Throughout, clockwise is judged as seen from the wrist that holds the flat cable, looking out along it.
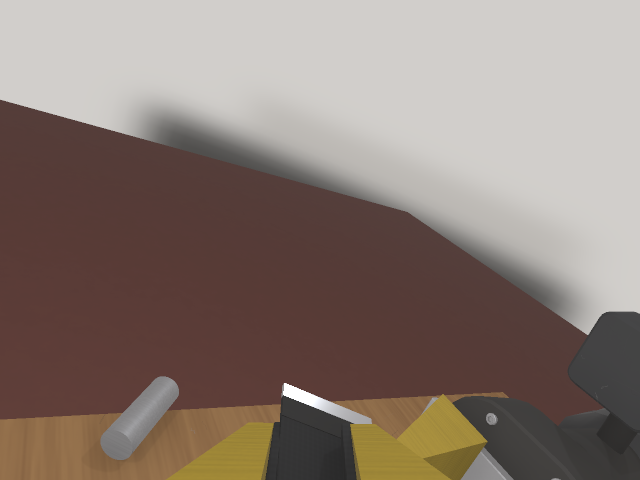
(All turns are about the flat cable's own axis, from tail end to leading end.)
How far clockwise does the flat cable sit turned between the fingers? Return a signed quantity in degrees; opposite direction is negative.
29
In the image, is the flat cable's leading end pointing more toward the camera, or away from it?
Away
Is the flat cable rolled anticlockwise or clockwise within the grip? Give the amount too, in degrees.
29 degrees clockwise
